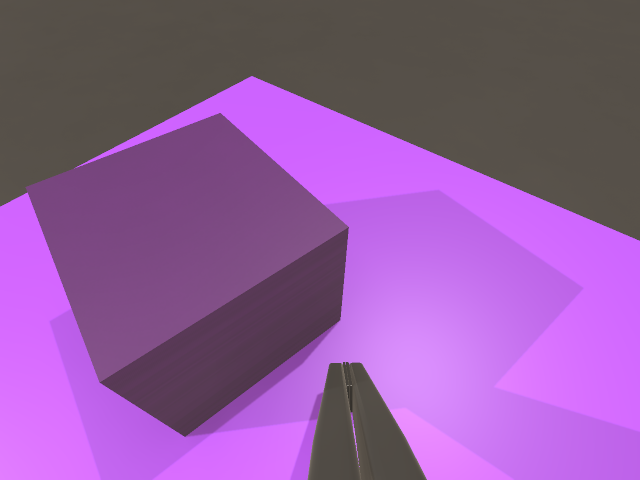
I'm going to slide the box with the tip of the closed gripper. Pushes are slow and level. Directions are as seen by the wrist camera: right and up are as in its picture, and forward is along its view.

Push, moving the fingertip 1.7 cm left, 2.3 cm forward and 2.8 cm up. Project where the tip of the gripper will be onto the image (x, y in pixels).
(305, 296)

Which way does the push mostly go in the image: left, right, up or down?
up

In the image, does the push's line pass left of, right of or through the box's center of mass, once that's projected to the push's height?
Right of it

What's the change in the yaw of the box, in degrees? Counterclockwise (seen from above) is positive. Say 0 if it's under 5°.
13

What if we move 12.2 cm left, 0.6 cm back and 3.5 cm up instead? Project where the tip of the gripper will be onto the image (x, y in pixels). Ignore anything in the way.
(35, 291)

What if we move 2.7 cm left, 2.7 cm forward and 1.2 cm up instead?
(286, 328)
